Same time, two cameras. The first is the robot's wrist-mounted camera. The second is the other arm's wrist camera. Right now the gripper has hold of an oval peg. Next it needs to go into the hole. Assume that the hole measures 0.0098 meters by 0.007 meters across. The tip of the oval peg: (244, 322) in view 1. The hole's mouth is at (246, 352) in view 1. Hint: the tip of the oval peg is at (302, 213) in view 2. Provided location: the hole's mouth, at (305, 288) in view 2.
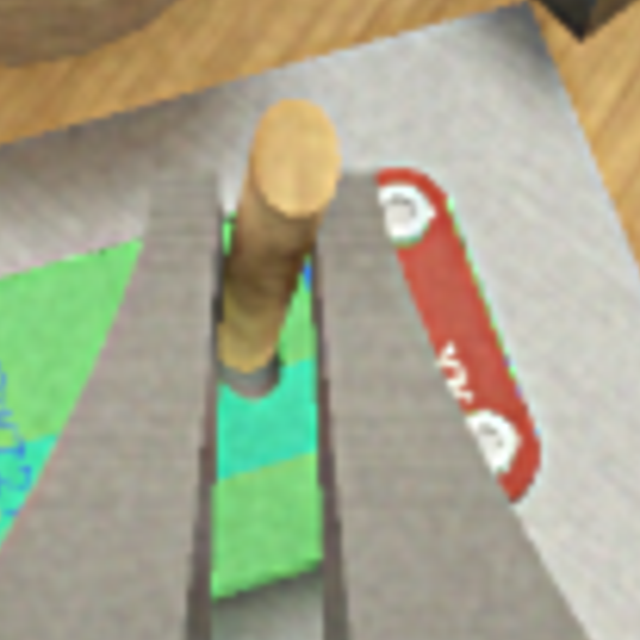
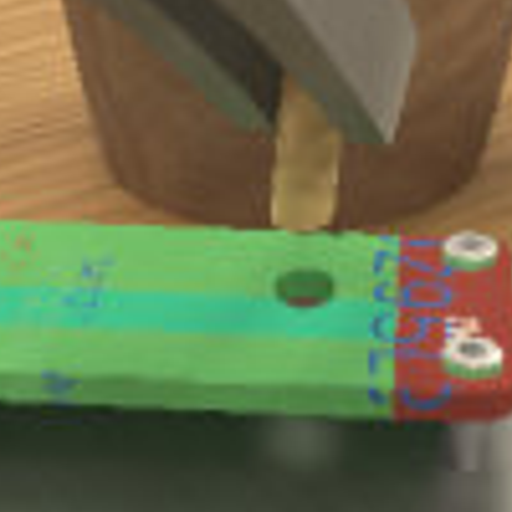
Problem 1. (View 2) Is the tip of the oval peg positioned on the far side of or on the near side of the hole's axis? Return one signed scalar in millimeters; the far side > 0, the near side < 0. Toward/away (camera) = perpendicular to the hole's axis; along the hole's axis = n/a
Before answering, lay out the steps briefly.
View 2: tip at (302, 213), hole at (305, 288)
View 1: tip at (244, 322), hole at (246, 352)
Let g be the gap along the axis, d the offset away from view 2's camera, and s the offset to the right in view 2
s ≈ -0.4 mm
In view 2 it looks 8.2 mm out along the axis: 0.88 g + 0.47 d = 8.2
In view 1 it looks 2.7 mm out along the axis: 0.32 g + 0.87 d + 0.37 s = 2.7
Solving: g = 9.4 mm, d = -0.2 mm
=> -0.2
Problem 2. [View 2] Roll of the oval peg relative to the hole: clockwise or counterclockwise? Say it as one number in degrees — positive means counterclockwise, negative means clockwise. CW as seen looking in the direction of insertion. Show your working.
Across its tip, its midline runs from (275, 206) to (329, 220)
Matched to the hole, that would run from (273, 210) to (331, 216)
So it's rolled about 18° clockwise
=> -18
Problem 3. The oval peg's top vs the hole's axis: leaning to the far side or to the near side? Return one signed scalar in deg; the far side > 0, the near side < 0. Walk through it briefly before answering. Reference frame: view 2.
If it were straight, the oval peg would be seen about 64° from end-on
It's seen about 61° from end-on
Its top leans 64 - 61 = 3° to the near side, so its tip points to the far side
=> -3
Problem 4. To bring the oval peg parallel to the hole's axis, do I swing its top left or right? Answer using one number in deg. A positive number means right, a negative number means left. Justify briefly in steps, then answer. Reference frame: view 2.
Tip at (302, 213)
10 mm back along its center line: (310, 132)
If it were straight, that would be at (304, 129)
The difference has a component of 6.2 px right
At about 9.32 px/mm, that's 6.2 / 9.32 = 0.7 mm
Its top leans asin(0.7 / 10) = 4° that way, so its tip points left
=> -4
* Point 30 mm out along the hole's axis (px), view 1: (252, 233)
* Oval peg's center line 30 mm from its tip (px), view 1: (282, 201)
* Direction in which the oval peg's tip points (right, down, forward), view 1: [-0.11, 0.33, 0.94]
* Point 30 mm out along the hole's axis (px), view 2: (309, 36)
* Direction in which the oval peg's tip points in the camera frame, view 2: [-0.06, 0.85, 0.53]
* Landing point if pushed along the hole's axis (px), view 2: (301, 289)
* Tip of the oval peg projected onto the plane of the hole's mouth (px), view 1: (243, 356)
